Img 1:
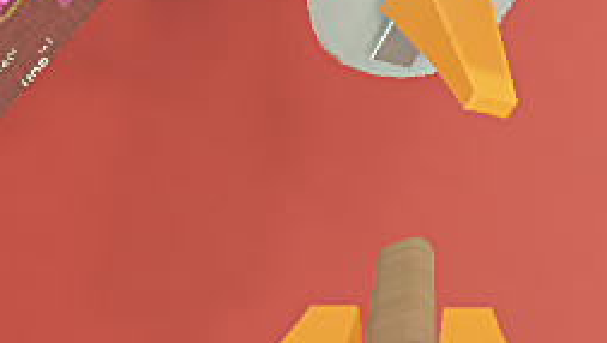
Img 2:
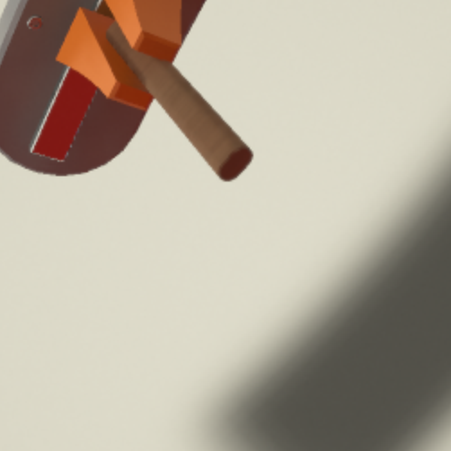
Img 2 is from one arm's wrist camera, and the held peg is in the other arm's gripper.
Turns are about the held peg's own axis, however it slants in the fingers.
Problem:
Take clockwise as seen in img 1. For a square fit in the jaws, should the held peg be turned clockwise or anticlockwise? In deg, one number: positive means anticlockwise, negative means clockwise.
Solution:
-19
